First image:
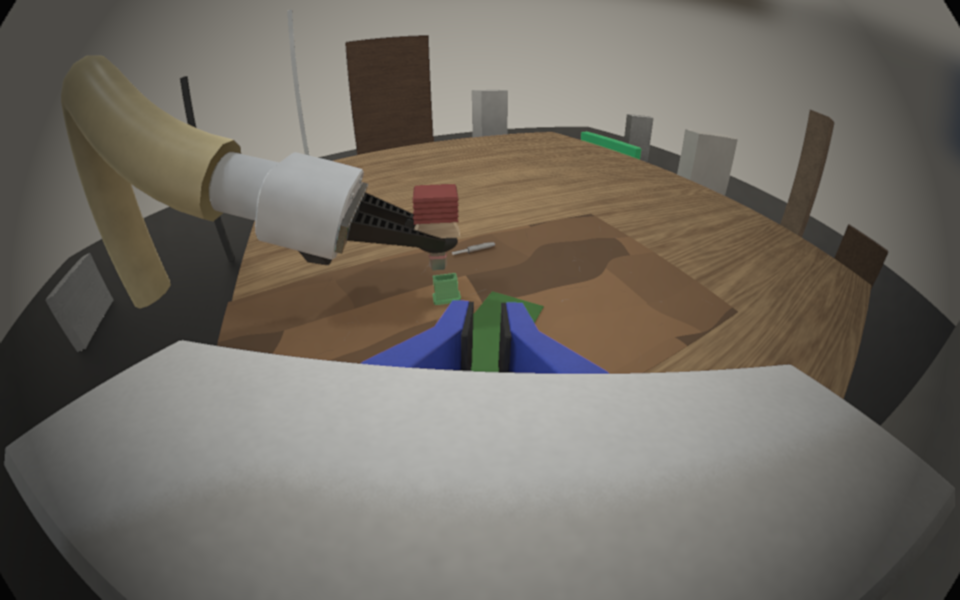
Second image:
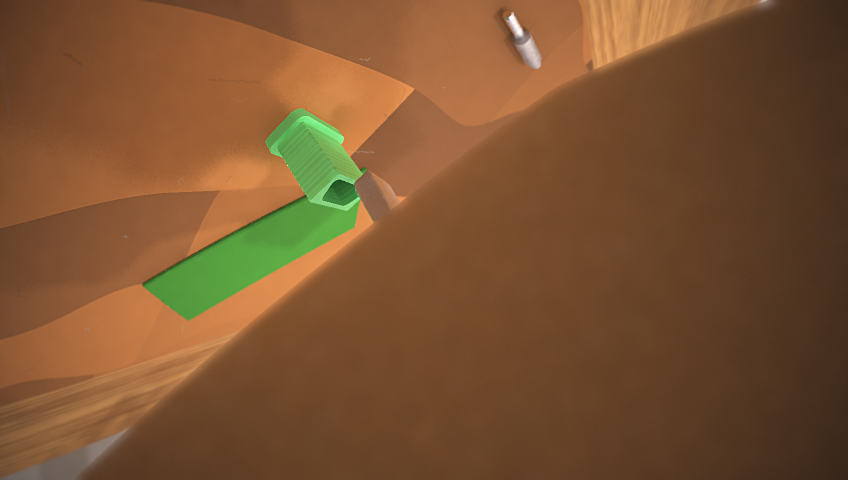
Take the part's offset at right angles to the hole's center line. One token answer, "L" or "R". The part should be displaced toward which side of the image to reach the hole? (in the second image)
L
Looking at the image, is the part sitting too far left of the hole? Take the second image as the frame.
No
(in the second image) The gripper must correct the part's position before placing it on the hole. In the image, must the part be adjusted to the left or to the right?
To the left
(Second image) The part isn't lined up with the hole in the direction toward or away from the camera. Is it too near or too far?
Too near
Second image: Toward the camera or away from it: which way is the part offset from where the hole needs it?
Toward
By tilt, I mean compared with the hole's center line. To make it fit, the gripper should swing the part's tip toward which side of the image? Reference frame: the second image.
Left
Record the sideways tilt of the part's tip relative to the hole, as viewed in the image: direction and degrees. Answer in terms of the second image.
Right, 5°
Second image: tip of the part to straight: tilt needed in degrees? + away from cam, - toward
+3°
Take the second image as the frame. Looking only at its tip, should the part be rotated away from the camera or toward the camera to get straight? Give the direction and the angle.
Away from the camera, 3°
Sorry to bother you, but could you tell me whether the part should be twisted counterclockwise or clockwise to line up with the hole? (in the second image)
Counterclockwise
